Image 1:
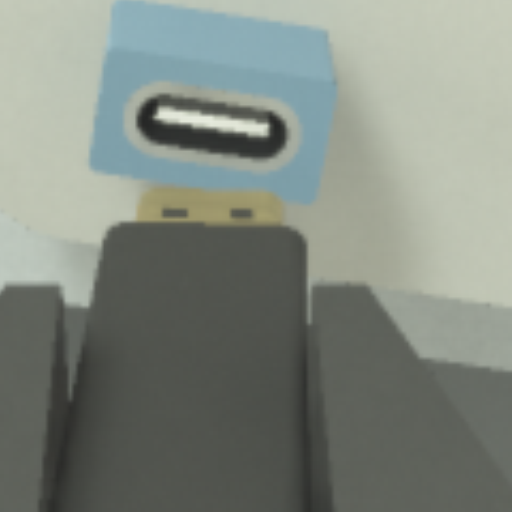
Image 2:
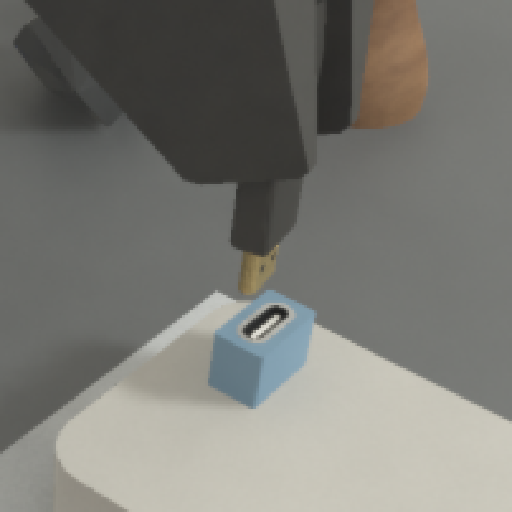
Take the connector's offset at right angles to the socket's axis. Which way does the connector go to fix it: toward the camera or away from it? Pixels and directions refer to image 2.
Toward the camera, 0.9 mm.
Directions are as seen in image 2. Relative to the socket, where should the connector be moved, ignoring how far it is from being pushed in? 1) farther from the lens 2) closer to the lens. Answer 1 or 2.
2
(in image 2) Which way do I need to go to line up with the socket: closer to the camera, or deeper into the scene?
Closer to the camera.
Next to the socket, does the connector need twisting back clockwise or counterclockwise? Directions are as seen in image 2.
clockwise
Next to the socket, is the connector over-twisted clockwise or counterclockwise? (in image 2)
counterclockwise
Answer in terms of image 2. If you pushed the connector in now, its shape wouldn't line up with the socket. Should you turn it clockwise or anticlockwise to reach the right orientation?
Turn it clockwise.
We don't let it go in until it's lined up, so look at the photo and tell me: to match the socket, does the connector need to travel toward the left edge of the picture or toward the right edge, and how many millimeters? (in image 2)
Toward the right edge, 2.2 mm
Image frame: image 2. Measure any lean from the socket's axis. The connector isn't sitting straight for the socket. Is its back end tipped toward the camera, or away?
Away
